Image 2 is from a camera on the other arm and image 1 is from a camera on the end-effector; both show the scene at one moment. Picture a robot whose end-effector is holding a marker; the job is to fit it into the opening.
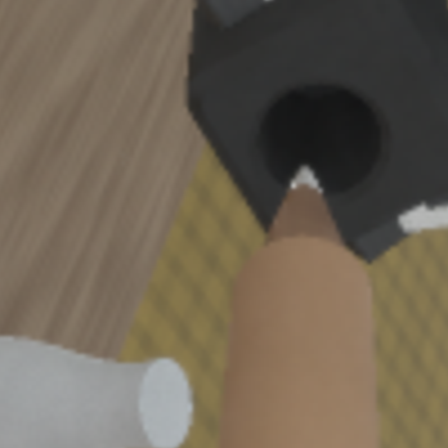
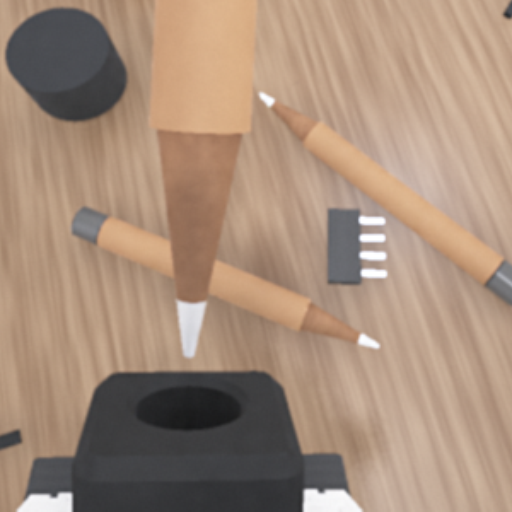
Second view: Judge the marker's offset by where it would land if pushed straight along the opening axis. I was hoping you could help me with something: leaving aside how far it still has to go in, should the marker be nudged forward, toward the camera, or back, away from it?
forward
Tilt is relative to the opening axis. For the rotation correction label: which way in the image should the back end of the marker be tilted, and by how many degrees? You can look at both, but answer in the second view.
Left, 2°
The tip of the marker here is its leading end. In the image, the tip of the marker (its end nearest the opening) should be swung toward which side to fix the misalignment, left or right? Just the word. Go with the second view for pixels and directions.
right
